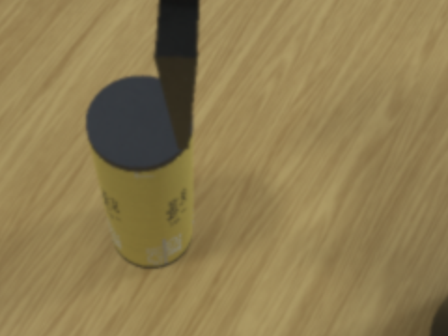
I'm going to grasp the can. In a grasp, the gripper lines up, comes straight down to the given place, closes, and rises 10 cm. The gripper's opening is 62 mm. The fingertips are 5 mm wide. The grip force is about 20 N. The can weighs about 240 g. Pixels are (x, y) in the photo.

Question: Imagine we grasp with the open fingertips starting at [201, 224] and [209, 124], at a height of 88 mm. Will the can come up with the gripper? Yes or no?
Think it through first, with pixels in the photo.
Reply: Way in: clear.
Between the pads: nothing. They close 4 mm to the side of it.
Answer: No
